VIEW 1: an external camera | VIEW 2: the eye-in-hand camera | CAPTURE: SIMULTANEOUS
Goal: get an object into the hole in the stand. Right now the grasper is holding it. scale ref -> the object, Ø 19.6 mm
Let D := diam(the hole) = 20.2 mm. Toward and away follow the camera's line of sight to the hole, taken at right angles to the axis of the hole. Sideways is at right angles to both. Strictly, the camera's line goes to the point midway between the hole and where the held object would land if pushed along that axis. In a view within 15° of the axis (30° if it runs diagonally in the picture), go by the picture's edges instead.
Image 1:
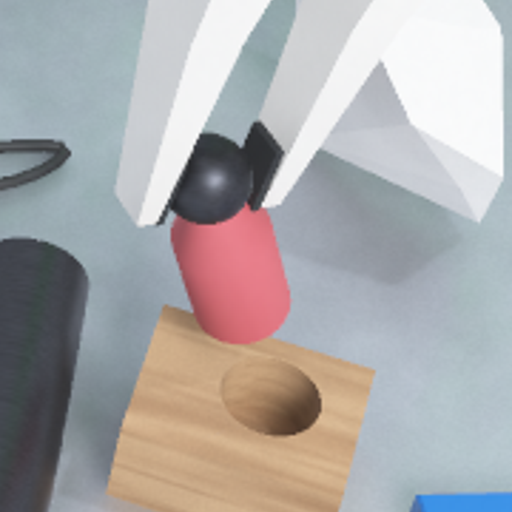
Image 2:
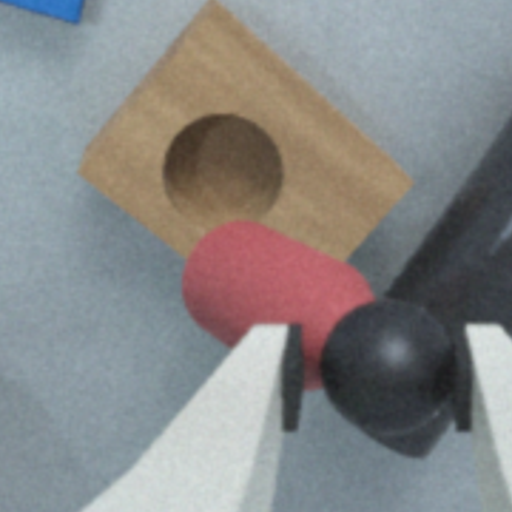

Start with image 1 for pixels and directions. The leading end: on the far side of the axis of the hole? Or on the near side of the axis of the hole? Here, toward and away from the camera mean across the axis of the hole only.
far side
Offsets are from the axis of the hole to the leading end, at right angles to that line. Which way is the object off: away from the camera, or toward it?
away
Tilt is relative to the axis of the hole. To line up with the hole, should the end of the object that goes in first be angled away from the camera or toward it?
toward
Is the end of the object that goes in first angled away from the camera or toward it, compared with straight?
away
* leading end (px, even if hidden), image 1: [241, 303]
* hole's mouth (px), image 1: [270, 396]
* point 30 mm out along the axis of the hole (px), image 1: [298, 298]
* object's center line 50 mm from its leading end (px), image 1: [202, 167]
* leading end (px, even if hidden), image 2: [237, 279]
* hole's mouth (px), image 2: [223, 174]
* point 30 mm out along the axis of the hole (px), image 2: [233, 219]
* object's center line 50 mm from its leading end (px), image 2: [402, 376]
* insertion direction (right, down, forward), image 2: [-0.16, -0.37, 0.91]
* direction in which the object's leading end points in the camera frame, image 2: [-0.51, -0.31, 0.80]
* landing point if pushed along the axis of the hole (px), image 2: [233, 257]
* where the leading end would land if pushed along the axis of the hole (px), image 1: [230, 345]
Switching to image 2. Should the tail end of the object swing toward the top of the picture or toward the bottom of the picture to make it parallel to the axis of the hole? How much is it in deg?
down, 1 degree
